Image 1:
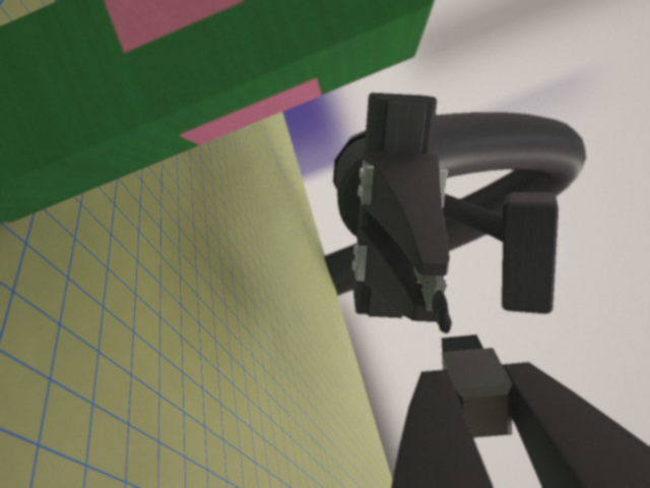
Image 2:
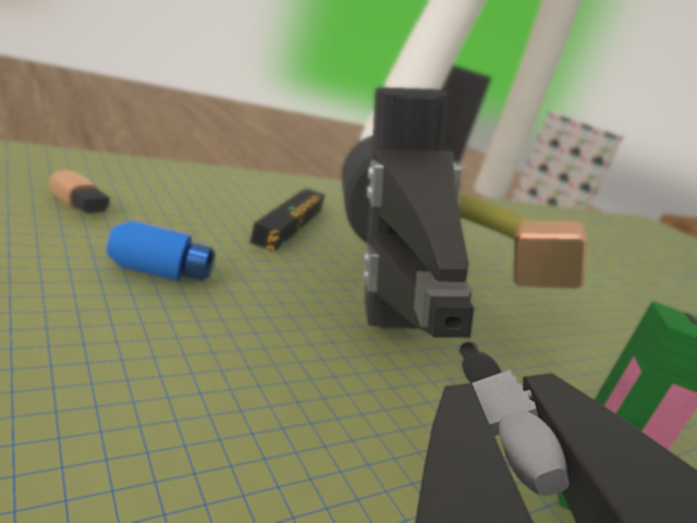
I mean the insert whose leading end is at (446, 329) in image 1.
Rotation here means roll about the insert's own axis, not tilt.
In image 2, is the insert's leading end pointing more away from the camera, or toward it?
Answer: away
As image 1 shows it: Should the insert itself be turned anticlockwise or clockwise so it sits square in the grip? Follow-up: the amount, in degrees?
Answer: 11° anticlockwise
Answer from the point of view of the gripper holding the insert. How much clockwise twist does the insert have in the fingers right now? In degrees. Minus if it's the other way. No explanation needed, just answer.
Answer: -11
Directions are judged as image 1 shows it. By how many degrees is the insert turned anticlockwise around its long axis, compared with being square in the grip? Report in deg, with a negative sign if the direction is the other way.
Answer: -11
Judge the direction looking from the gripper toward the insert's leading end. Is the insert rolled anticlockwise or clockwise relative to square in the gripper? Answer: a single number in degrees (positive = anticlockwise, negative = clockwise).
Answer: +11
